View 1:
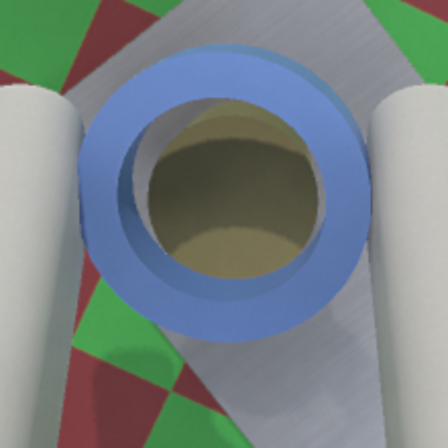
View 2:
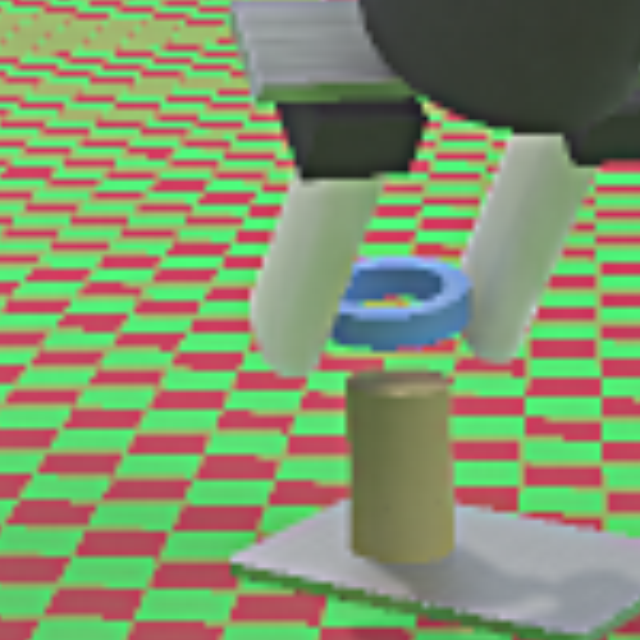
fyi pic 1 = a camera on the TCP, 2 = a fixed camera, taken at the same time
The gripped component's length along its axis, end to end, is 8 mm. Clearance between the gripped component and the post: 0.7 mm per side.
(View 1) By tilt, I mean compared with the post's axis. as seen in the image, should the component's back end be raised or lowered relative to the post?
it should be raised.
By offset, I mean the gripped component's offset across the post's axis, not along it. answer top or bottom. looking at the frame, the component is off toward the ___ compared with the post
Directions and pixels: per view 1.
top
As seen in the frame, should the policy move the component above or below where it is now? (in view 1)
Below
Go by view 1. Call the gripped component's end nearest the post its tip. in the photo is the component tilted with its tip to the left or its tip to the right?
right
